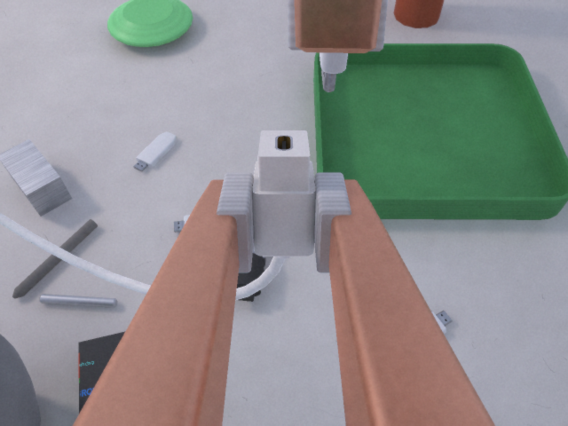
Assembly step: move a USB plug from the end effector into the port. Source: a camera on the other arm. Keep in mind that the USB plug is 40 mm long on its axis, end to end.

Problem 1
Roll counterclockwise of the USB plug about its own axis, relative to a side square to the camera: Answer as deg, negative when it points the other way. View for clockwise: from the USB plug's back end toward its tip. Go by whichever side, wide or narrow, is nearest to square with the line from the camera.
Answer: 8

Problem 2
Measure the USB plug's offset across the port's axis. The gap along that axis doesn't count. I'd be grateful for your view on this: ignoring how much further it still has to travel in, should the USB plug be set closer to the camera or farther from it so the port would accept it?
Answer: closer

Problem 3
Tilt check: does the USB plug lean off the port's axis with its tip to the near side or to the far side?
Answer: far side

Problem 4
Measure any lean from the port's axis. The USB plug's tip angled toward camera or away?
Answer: away

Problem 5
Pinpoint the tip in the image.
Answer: [327, 80]

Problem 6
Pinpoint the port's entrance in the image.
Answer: [283, 142]

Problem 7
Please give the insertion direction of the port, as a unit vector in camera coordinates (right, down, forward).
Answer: [0.00, 0.88, 0.48]

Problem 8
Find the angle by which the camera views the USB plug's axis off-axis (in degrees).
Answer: 53°

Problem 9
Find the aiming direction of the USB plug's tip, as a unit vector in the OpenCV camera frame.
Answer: [-0.02, 0.62, 0.78]

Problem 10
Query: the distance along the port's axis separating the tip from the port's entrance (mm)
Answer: 12.9 mm

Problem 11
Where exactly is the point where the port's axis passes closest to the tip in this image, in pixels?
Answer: [283, 85]

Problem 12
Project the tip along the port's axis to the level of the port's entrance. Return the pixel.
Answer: [325, 136]

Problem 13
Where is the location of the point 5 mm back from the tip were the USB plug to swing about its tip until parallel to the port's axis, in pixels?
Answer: [328, 57]
